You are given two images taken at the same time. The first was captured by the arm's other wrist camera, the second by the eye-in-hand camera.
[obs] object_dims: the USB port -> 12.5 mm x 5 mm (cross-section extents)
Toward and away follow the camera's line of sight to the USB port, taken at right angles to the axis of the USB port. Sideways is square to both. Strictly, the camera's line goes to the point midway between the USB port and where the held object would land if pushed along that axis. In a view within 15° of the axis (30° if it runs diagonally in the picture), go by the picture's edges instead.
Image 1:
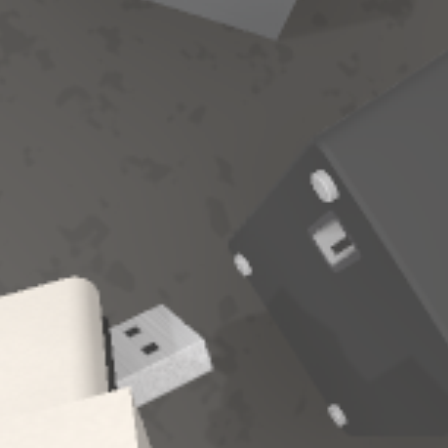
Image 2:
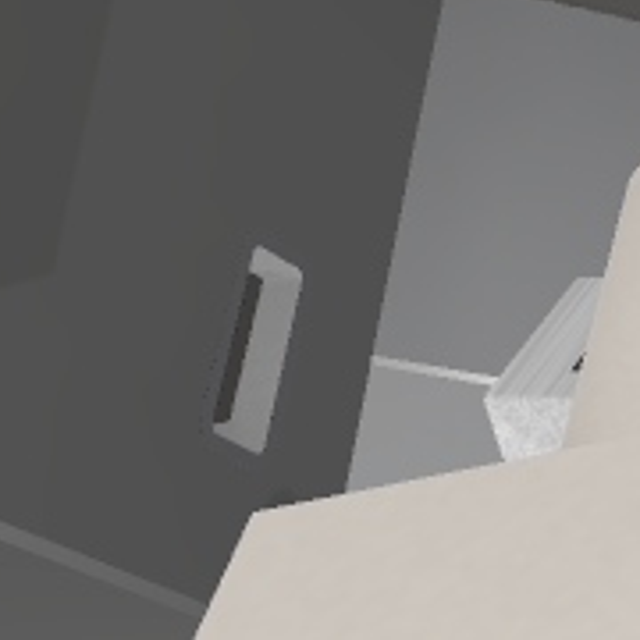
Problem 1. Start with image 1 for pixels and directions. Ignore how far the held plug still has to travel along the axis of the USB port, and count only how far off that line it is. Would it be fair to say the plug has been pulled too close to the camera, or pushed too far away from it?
pulled

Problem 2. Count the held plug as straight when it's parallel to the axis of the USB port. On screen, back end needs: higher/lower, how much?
Lower, 5°

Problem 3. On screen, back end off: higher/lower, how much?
Higher, 5°

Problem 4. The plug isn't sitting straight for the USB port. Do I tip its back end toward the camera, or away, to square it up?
Away

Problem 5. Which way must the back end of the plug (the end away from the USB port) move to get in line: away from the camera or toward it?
Away from the camera
